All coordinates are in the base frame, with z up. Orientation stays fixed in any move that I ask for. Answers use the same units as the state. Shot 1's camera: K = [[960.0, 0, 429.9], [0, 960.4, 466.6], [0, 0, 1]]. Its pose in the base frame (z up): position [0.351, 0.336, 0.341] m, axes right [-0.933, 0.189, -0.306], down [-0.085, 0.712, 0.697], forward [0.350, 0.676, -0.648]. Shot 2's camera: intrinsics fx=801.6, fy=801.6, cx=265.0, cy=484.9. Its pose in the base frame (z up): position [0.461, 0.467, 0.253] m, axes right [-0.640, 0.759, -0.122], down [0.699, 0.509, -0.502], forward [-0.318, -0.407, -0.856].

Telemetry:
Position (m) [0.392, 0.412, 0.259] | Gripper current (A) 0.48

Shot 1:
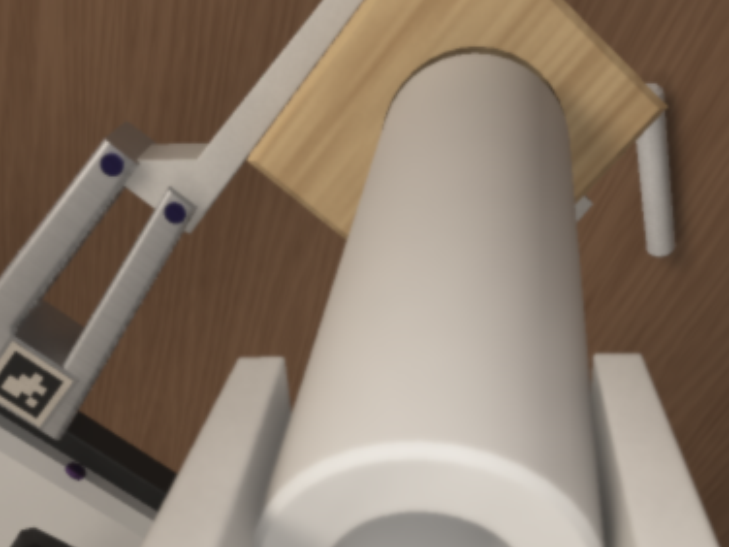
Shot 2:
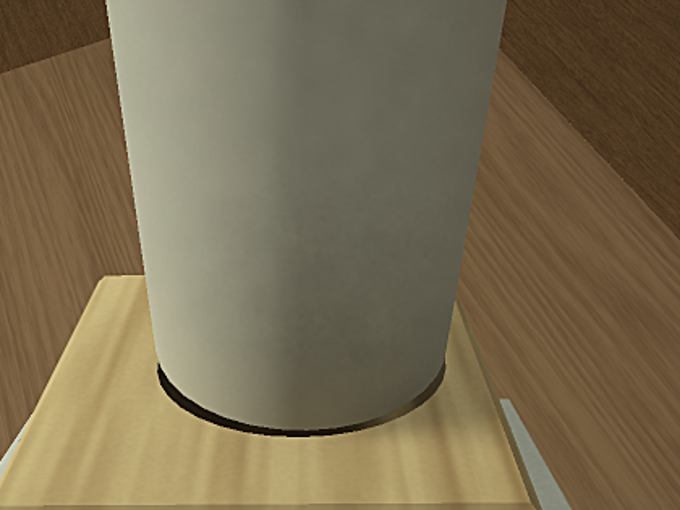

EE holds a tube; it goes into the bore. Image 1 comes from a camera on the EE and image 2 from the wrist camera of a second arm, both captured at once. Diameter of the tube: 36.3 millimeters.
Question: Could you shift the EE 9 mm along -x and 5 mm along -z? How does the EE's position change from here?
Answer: [-0.009, 0.000, -0.005]
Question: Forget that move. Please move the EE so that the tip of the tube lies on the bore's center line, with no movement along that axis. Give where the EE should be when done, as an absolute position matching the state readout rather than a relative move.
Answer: [0.392, 0.412, 0.259]
